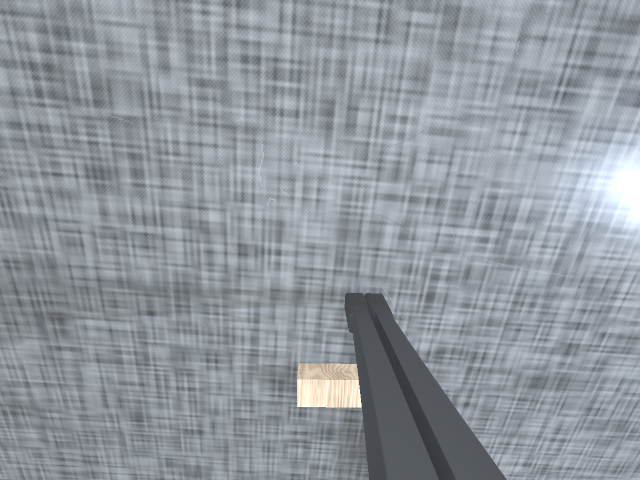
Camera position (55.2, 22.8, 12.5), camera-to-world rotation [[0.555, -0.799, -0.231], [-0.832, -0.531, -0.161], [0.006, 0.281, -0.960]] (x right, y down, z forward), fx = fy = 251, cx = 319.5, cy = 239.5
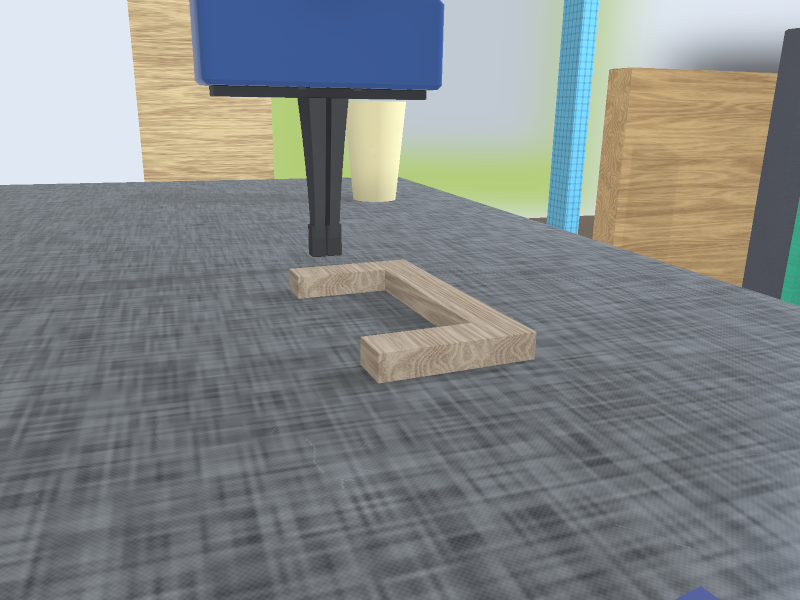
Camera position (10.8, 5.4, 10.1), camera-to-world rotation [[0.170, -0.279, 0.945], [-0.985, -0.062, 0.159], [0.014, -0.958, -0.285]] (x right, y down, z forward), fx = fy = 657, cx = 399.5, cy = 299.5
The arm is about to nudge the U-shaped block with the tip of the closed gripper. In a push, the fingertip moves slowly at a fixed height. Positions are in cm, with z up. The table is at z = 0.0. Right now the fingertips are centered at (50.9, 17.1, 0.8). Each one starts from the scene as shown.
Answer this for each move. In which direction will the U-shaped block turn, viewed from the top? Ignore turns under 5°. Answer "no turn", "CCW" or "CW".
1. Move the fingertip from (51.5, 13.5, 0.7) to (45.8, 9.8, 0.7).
CW
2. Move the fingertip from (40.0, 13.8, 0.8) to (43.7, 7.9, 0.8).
CW
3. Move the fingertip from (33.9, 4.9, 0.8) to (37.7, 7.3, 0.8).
no turn
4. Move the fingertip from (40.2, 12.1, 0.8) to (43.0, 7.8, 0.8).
no turn
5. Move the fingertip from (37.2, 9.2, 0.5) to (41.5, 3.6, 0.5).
CCW
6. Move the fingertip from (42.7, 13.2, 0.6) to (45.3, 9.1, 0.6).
CW
